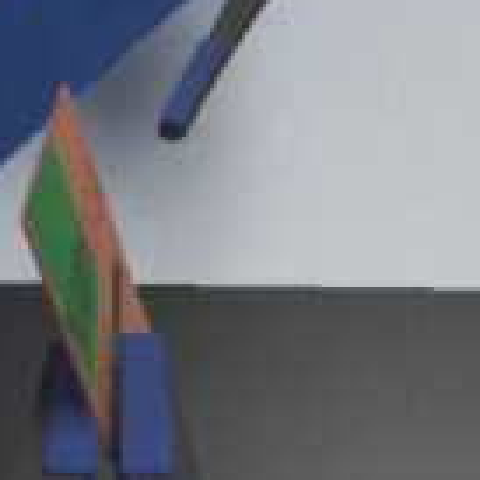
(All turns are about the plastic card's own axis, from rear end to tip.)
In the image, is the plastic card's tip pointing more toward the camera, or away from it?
away

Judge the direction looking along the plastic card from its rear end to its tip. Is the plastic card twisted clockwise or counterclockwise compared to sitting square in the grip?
counterclockwise

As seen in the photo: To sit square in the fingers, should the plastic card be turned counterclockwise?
no
